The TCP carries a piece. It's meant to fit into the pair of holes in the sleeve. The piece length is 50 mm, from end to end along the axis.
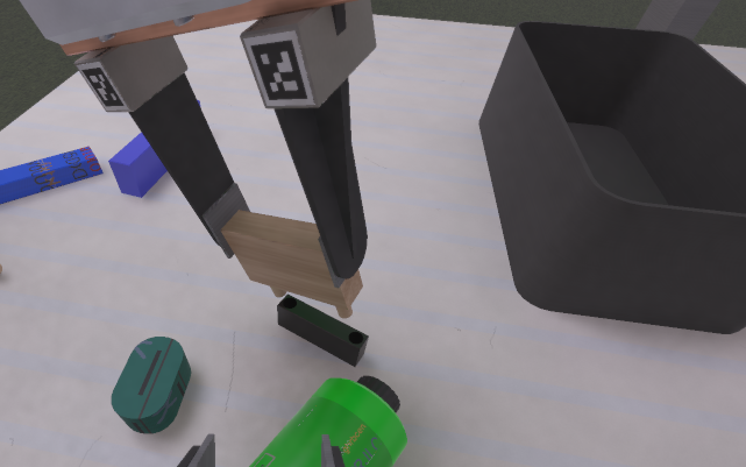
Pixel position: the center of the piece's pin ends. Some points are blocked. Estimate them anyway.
[311, 302]
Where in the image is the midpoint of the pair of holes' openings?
[321, 319]
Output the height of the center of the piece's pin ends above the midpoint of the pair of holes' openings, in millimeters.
10.3
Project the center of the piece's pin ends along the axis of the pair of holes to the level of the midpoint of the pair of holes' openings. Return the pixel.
[310, 314]
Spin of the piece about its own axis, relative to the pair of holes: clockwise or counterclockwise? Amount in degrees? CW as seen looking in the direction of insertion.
0°
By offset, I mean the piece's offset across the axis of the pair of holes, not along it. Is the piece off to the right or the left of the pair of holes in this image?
The left
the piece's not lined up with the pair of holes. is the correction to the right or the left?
to the right
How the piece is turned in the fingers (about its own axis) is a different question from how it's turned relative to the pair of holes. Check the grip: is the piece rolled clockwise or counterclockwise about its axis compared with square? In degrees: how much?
0°
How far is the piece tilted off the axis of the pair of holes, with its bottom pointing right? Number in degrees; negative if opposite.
19
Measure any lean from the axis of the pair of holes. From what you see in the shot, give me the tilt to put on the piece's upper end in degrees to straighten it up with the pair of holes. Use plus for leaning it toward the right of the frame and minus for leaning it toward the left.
19°
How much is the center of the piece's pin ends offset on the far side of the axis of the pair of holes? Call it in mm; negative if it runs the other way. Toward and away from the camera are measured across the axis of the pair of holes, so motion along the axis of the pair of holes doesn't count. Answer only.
2.9
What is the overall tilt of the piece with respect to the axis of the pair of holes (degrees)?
19
